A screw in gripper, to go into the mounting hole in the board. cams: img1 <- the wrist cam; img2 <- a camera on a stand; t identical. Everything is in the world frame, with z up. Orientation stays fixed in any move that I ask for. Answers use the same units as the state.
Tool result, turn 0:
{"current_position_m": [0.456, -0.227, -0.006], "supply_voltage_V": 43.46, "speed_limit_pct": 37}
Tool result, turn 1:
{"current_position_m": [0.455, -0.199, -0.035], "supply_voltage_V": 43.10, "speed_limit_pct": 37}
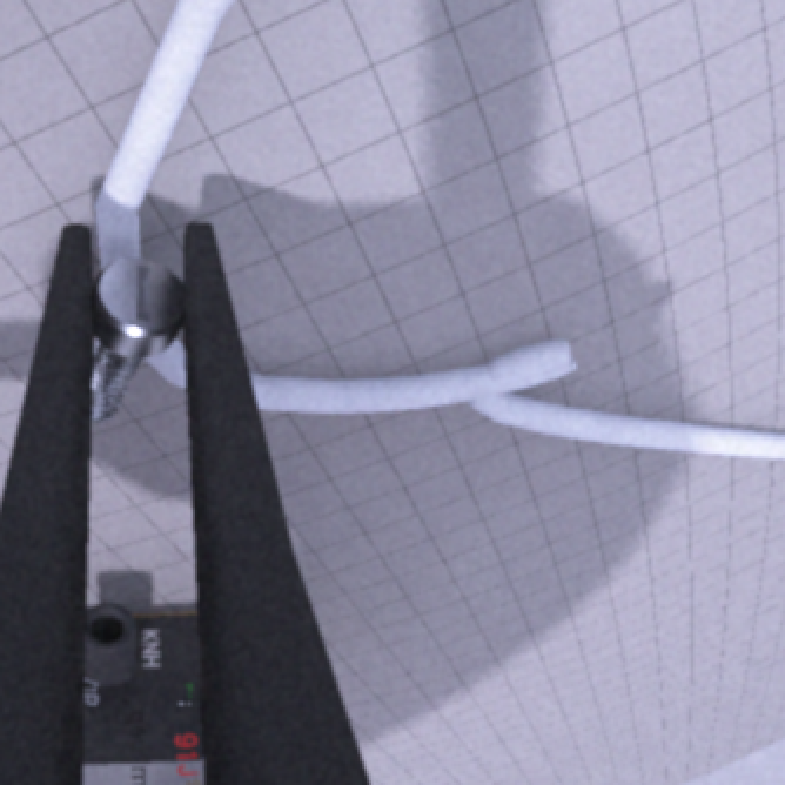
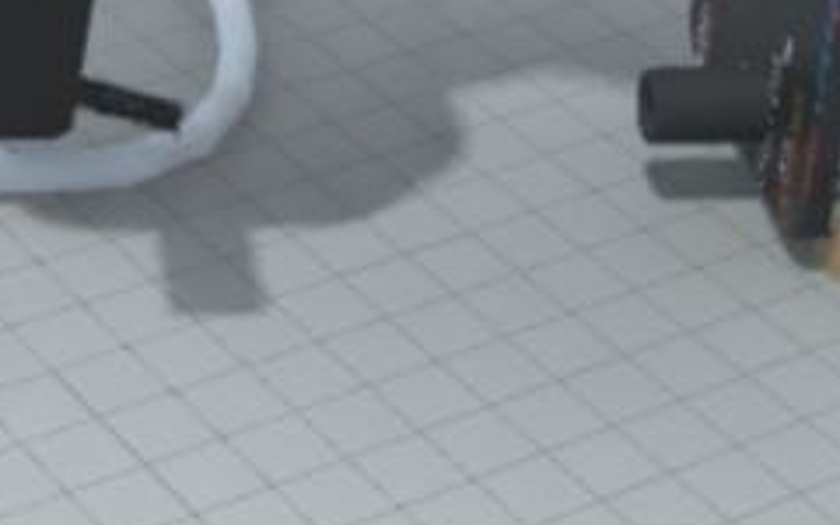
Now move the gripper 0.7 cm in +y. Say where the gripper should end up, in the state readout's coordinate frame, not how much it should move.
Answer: [0.455, -0.192, -0.035]
